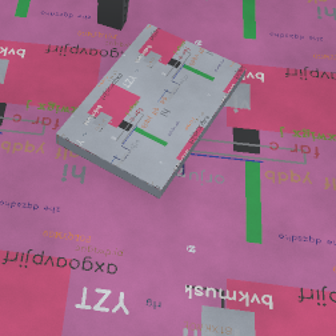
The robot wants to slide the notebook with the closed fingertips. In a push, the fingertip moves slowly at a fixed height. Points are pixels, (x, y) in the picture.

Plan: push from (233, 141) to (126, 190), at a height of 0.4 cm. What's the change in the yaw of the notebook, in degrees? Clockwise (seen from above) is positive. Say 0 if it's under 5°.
17
